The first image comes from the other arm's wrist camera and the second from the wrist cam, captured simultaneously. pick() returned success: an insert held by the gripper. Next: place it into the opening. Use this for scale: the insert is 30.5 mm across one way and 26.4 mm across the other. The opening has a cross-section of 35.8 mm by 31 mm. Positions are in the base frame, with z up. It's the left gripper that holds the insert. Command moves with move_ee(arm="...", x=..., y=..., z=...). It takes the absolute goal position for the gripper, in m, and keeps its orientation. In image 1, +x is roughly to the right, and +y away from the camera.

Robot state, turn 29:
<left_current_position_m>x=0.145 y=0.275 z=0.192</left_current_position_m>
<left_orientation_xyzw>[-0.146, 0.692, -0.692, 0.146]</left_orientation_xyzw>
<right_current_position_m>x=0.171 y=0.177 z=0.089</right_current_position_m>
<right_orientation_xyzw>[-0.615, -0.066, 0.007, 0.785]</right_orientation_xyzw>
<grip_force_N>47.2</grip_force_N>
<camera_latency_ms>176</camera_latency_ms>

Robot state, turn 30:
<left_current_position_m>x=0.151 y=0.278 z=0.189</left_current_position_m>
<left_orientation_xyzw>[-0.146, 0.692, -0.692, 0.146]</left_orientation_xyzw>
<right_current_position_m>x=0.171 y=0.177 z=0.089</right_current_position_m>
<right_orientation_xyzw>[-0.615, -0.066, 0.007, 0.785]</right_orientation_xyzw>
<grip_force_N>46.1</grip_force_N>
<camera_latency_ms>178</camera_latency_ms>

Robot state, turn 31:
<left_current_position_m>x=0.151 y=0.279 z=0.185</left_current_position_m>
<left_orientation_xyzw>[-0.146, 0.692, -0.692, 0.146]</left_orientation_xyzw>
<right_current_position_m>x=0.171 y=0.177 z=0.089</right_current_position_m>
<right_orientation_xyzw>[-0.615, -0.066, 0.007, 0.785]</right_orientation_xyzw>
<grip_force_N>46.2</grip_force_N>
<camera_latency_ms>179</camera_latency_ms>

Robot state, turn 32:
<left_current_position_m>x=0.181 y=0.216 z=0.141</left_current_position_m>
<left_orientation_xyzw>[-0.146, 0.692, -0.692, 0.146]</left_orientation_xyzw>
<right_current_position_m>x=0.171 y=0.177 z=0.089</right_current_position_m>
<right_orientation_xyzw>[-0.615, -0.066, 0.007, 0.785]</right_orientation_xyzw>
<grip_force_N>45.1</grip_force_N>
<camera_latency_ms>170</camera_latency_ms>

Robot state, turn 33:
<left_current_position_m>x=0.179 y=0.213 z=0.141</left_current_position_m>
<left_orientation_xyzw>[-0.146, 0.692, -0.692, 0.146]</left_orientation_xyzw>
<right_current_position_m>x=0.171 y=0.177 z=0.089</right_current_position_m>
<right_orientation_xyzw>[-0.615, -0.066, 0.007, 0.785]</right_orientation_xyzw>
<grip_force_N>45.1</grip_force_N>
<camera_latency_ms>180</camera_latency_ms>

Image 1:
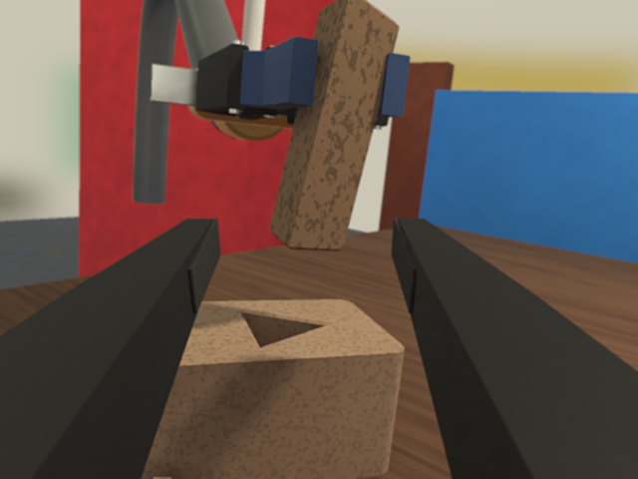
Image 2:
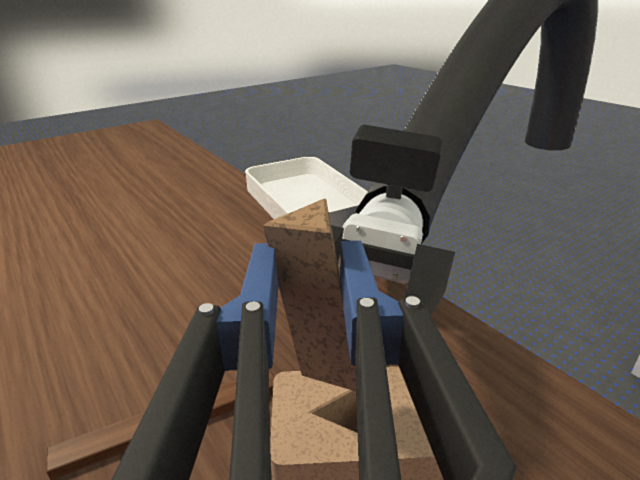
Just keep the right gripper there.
move_ee(arm="right", x=0.171, y=0.177, z=0.089)
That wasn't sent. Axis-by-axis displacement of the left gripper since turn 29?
x=0.034 y=-0.062 z=-0.051
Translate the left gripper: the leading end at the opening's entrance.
move_ee(arm="left", x=0.174, y=0.208, z=0.110)
